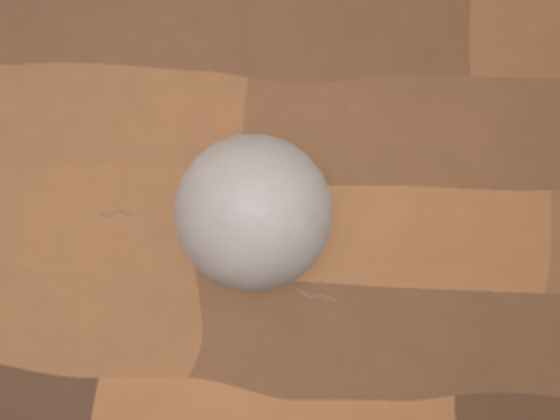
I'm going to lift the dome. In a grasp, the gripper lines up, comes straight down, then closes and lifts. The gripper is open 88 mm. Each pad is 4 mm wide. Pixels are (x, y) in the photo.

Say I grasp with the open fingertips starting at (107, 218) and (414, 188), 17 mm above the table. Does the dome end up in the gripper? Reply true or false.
false
